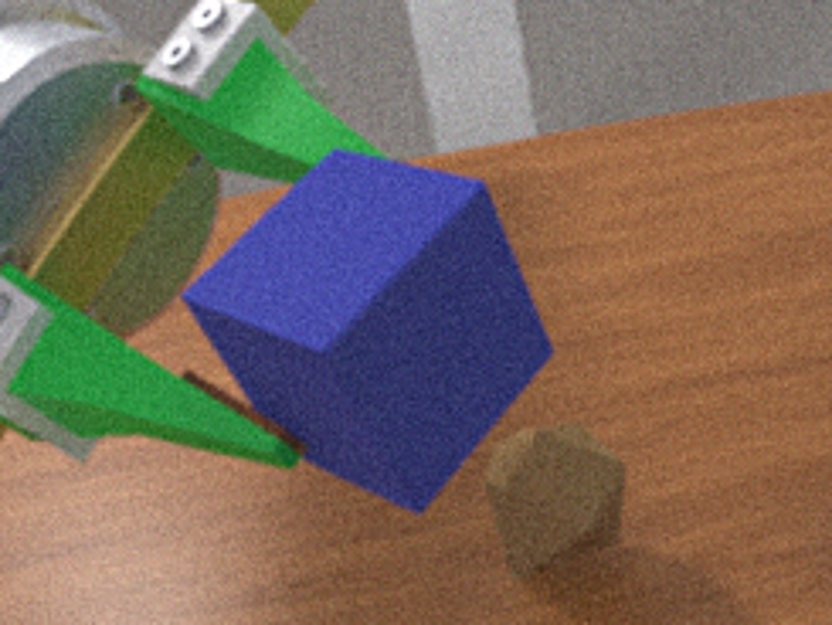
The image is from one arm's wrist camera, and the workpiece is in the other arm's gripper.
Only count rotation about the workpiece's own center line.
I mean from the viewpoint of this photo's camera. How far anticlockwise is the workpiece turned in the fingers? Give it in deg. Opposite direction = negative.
-15
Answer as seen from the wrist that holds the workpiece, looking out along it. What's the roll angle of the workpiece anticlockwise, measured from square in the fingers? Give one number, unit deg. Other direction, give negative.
15
